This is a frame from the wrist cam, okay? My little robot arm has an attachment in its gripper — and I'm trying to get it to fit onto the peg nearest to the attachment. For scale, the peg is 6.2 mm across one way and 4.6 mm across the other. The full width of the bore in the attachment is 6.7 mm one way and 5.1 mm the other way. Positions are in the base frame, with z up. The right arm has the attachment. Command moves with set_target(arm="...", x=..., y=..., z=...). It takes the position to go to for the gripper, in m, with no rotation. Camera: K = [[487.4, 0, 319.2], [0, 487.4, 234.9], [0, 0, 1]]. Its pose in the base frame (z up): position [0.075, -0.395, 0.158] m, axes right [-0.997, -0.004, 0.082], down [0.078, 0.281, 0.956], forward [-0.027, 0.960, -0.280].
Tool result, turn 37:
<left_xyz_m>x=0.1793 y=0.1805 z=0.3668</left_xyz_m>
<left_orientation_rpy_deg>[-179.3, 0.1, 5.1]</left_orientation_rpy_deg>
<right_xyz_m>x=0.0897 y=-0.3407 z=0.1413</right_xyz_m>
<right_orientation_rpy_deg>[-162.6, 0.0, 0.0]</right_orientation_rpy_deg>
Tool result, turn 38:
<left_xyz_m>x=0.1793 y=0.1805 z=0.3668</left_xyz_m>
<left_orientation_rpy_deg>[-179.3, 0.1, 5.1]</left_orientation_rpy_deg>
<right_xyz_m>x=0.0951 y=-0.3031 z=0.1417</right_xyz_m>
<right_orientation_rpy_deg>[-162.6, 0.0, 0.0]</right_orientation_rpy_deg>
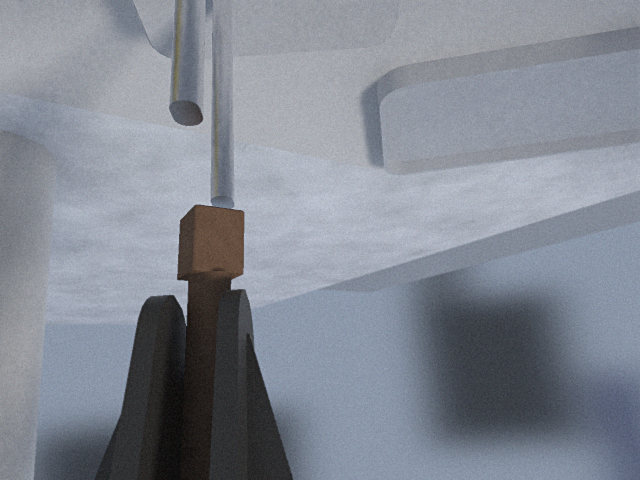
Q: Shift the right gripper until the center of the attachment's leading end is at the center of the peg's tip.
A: set_target(arm="right", x=0.0933, y=-0.3001, z=0.1382)
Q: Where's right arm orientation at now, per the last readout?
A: [-162.6, 0.0, 0.0]
